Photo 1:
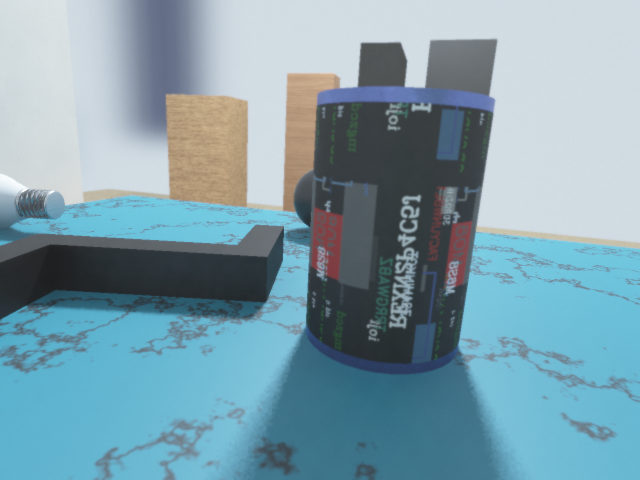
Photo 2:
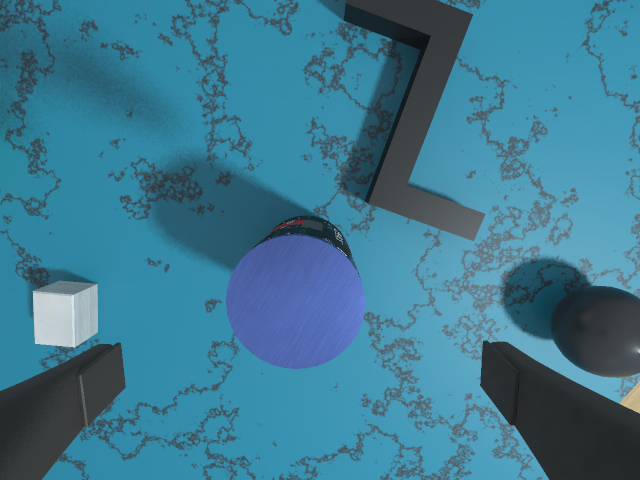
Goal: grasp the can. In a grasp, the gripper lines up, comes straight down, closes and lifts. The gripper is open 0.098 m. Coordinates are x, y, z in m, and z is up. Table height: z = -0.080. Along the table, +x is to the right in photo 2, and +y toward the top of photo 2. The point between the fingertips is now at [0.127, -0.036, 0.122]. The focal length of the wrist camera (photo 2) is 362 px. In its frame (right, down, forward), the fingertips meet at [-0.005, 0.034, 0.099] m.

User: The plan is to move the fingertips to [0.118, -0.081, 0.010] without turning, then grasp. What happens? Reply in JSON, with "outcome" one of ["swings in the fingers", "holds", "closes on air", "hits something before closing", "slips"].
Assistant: {"outcome": "slips"}

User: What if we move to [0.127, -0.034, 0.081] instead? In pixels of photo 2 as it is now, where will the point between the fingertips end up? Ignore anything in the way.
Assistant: [307, 306]

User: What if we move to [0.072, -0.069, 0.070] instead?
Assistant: [183, 372]

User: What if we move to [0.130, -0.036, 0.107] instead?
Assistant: [313, 341]

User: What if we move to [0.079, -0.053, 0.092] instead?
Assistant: [177, 365]

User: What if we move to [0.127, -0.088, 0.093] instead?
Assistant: [307, 456]

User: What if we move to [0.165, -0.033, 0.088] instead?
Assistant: [414, 310]

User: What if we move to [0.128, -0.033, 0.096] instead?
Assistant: [310, 317]
